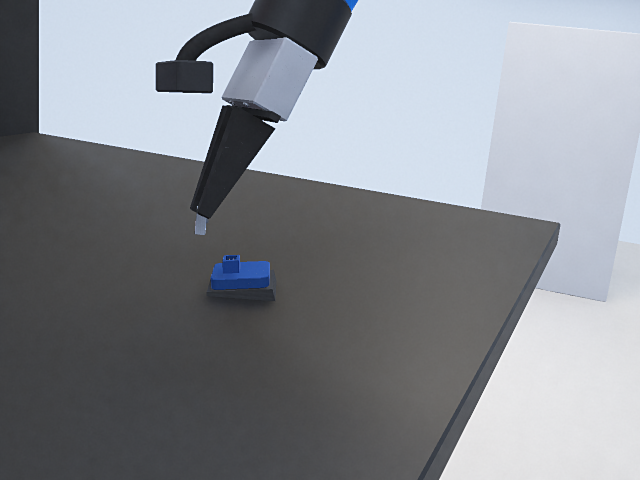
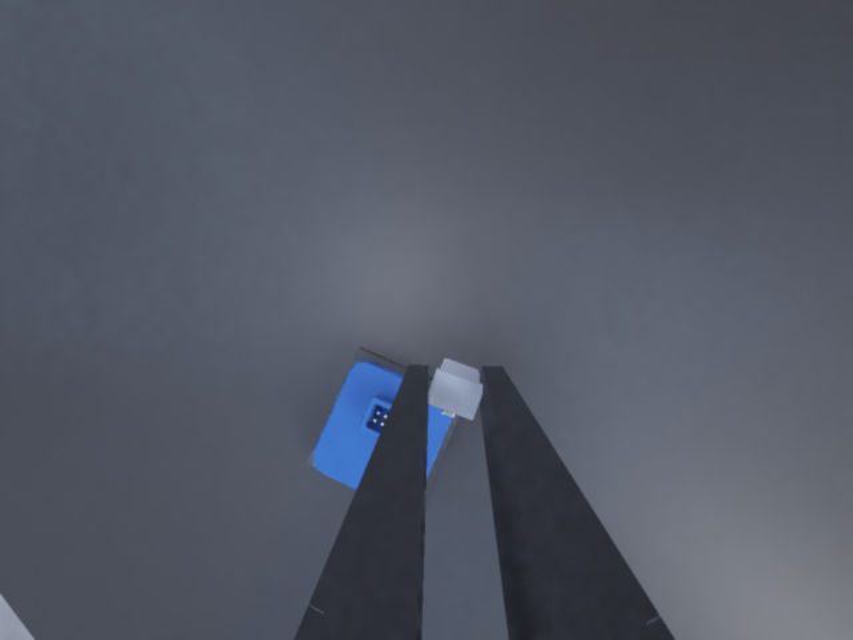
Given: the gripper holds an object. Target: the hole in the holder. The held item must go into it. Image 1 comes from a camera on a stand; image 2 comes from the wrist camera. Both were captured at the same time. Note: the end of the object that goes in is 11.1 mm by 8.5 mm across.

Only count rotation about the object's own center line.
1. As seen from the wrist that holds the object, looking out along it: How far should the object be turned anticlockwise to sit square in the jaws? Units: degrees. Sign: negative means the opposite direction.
18
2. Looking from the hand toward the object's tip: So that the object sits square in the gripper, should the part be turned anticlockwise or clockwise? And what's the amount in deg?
Anticlockwise, 18°
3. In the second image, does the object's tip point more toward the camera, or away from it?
Away
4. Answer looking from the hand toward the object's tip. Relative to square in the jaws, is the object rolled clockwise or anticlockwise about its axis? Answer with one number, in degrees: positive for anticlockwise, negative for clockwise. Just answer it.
-18
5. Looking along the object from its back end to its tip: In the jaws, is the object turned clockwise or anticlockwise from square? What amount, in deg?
Clockwise, 18°
